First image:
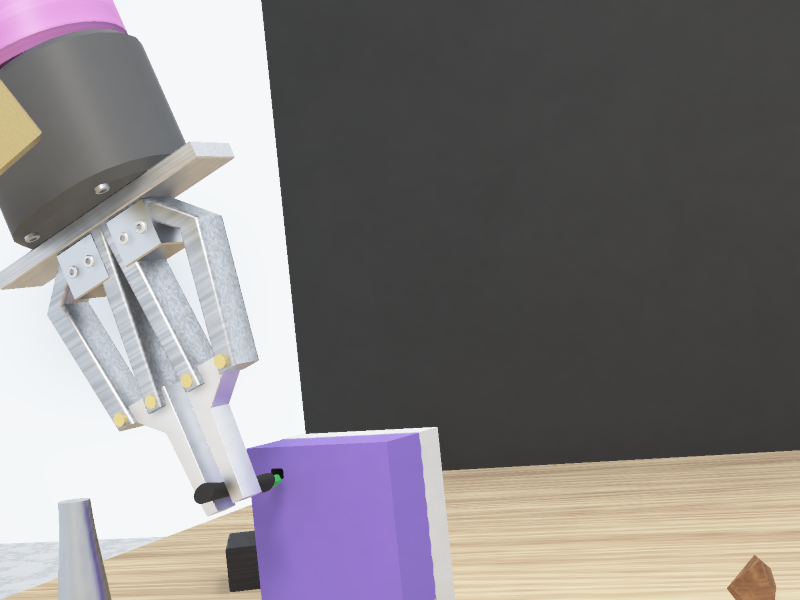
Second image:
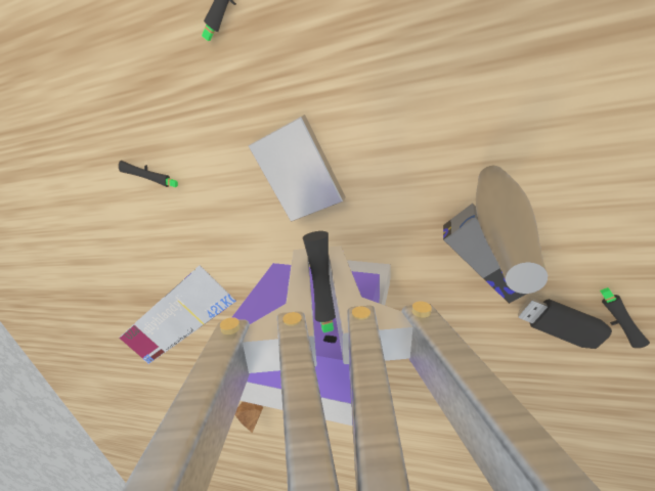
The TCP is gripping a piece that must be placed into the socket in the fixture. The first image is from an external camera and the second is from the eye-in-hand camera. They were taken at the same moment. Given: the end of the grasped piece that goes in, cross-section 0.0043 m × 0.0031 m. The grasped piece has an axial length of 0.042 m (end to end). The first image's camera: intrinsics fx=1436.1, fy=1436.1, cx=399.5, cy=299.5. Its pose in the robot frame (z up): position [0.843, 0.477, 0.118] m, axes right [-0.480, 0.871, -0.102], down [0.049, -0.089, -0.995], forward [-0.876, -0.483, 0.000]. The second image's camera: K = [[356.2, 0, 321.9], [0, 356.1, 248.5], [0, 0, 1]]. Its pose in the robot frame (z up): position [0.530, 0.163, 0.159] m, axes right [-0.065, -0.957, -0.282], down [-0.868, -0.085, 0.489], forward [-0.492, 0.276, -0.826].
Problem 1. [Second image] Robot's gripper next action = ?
Swing the piece's tail end 2.2° to the right and 3.2° away from the viewer, pivoting on its leading end. Twist it 30.4° clockwise, as seen from its tail end. Move the piece 1 mm to the right and 2 mm toward the viewer. Then slide it straight in.

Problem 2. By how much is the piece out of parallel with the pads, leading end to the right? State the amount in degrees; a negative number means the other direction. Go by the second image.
3.2
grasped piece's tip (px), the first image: [276, 480]
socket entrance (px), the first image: [277, 474]
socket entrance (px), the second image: [330, 339]
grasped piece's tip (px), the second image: [327, 329]
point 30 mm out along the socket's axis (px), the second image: [325, 274]
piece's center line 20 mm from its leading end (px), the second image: [322, 288]
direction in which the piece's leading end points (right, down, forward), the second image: [0.10, 0.84, 0.54]
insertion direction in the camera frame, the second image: [0.07, 0.87, 0.49]
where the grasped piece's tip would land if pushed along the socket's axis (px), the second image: [328, 335]
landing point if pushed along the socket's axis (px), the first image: [281, 479]

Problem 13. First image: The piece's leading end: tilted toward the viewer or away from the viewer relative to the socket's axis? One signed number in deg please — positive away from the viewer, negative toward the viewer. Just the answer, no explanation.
1.8

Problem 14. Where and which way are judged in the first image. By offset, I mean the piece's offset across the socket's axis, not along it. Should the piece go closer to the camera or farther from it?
Farther

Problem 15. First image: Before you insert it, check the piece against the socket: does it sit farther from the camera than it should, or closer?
Closer
